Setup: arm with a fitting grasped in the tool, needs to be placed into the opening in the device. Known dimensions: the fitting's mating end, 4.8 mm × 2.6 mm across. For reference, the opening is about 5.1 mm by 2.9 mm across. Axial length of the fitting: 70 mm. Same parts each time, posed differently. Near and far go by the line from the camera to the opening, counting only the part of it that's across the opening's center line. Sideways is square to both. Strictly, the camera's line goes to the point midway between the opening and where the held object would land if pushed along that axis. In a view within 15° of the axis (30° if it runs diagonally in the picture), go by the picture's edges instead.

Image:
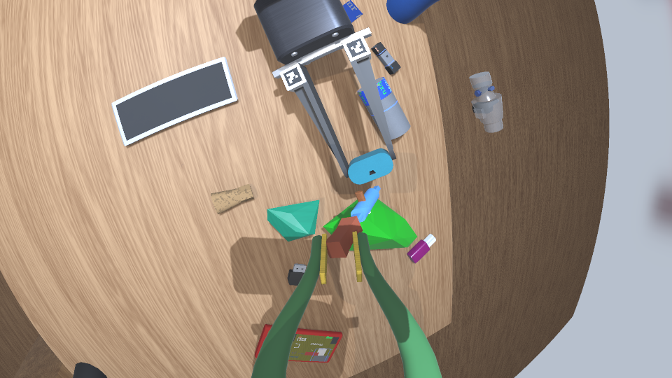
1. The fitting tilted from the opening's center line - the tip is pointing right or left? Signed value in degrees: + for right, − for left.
20

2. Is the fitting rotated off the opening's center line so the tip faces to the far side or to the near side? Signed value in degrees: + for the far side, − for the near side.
-5

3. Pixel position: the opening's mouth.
(372, 172)

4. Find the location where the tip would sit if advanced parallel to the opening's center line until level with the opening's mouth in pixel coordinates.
(375, 174)

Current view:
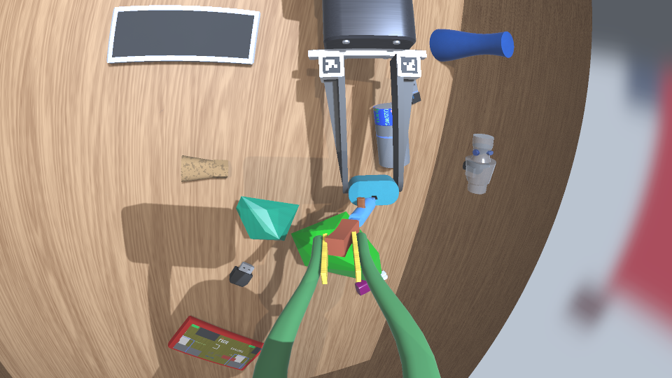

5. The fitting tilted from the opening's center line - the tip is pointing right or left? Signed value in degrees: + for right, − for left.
21

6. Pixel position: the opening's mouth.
(374, 197)

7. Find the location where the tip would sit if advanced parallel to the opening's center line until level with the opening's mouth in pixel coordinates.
(371, 197)

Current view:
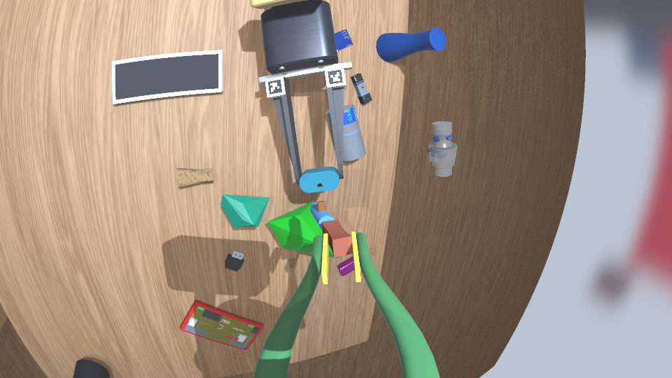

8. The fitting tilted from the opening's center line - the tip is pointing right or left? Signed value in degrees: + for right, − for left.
-15

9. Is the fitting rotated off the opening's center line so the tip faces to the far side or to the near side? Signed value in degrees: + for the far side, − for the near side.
8

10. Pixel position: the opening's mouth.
(319, 185)

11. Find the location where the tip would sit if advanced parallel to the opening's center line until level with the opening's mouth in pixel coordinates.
(319, 182)

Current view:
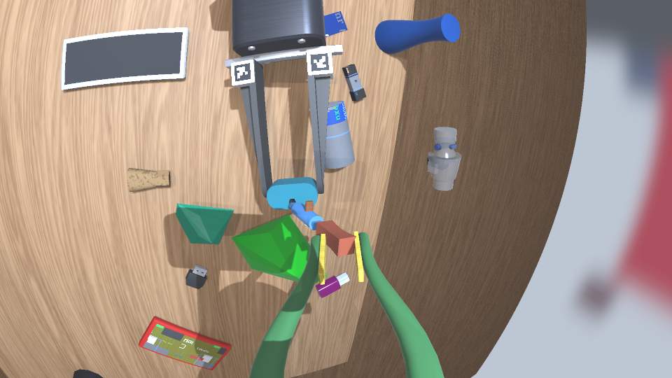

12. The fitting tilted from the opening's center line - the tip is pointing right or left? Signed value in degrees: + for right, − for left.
-27

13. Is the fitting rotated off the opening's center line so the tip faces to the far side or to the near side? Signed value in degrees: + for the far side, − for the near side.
14

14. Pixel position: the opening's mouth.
(292, 200)

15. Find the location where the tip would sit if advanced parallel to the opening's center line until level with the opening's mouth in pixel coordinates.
(293, 202)

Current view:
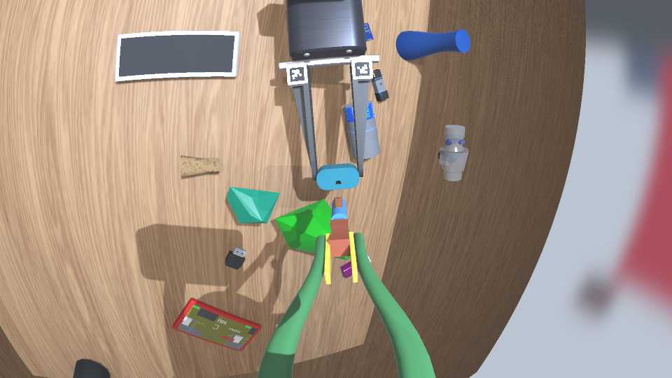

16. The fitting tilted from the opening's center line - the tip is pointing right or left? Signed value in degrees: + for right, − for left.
0

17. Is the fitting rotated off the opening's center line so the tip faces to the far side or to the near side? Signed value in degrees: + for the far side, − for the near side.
0

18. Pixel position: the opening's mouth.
(338, 182)

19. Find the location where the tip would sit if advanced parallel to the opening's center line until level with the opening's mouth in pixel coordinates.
(338, 182)

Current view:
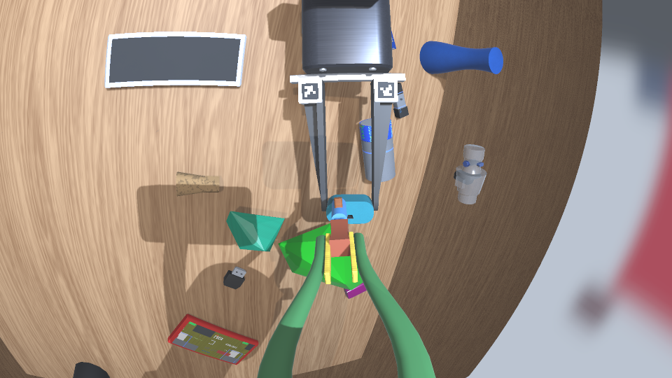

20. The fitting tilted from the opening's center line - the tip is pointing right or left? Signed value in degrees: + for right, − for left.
-2

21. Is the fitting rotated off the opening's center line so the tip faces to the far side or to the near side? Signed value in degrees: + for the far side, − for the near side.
1

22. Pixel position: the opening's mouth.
(350, 216)

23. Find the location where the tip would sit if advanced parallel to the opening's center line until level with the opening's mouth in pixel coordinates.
(338, 194)

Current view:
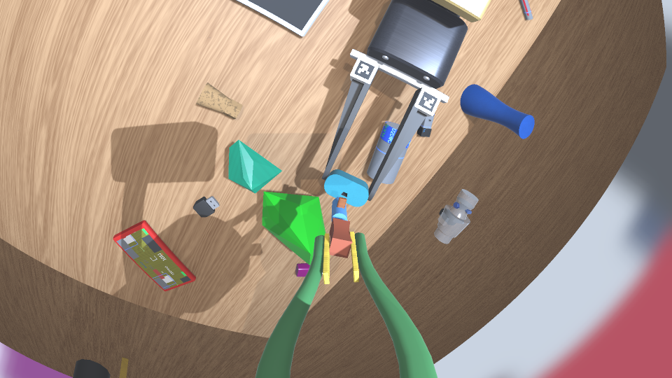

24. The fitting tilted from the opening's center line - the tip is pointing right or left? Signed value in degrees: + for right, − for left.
-6

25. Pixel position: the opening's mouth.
(344, 194)

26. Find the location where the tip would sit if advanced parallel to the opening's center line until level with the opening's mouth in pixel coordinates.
(341, 189)

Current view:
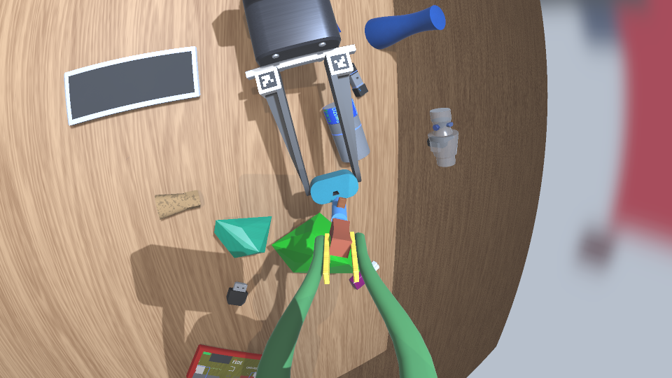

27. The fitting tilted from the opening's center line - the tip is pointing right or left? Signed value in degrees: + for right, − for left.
7

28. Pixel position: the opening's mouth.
(335, 193)

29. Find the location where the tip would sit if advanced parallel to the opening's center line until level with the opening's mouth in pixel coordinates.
(337, 194)
